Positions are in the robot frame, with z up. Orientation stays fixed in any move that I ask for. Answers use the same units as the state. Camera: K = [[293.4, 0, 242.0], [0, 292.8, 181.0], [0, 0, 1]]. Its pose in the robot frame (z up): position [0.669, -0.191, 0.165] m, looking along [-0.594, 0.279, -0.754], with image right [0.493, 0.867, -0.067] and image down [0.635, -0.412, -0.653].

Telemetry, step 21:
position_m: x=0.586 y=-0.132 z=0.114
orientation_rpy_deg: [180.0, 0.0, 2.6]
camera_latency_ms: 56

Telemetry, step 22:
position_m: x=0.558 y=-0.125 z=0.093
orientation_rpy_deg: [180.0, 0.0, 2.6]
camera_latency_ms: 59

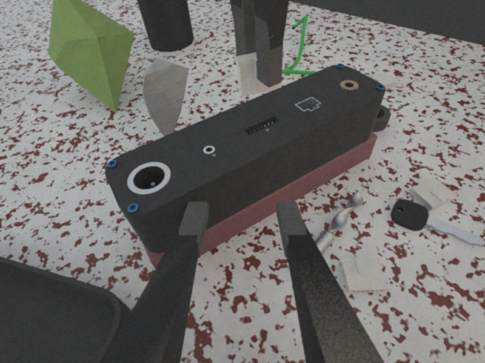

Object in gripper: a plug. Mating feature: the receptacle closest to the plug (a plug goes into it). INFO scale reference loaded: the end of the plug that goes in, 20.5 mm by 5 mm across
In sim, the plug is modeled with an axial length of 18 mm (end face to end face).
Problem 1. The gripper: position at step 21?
x=0.586 y=-0.132 z=0.114
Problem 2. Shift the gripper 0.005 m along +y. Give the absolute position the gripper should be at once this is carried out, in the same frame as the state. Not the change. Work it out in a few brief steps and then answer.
Now at x=0.558 y=-0.125 z=0.093
Move by x=0.000 y=0.005 z=0.000
x: 0.558 + 0.000 = 0.558
y: -0.125 + 0.005 = -0.120
z: 0.093 + 0.000 = 0.093
Answer: x=0.558 y=-0.120 z=0.093
